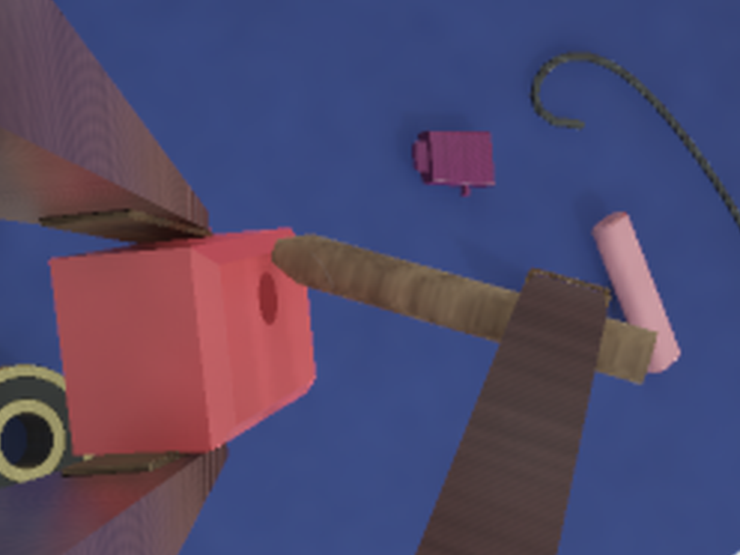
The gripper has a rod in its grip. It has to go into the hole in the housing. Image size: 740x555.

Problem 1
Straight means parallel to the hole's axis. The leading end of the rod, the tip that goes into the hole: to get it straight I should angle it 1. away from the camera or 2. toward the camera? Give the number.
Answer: 1

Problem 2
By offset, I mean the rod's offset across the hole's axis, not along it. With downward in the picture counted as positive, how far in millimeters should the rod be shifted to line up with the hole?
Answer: +5.9 mm

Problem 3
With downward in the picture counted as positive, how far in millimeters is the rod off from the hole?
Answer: -5.9 mm

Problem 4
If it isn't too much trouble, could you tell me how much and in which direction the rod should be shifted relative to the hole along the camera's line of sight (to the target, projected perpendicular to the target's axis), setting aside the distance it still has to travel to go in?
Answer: 2.2 mm toward the camera

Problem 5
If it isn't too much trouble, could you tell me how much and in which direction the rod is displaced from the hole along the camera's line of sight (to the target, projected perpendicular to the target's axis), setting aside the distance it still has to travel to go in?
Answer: 2.2 mm away from the camera

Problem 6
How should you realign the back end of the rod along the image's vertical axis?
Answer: Tilt it up

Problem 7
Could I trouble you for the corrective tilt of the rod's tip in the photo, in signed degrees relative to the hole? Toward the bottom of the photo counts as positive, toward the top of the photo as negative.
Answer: +20°

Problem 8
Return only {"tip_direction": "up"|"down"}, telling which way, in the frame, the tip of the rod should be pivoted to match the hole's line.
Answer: {"tip_direction": "down"}
